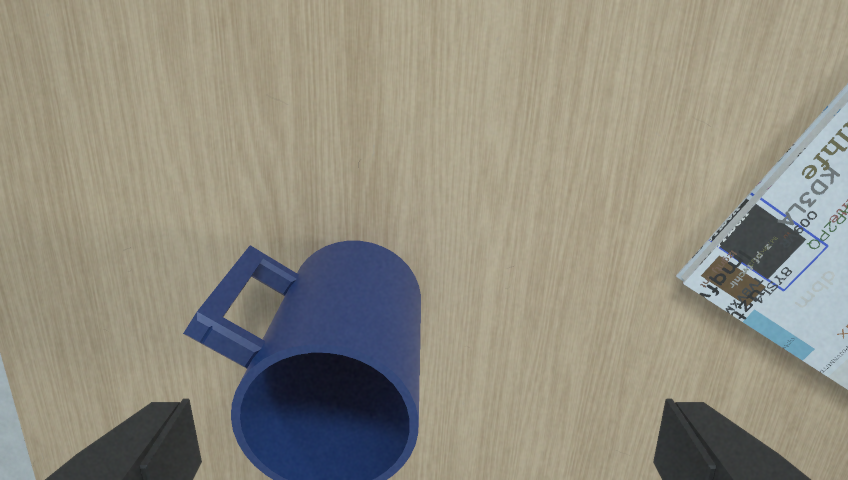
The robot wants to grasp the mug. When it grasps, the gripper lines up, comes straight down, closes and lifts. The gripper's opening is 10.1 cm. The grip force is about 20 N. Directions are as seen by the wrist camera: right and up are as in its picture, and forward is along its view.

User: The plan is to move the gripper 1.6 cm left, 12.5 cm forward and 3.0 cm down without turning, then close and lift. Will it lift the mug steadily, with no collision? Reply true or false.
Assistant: false
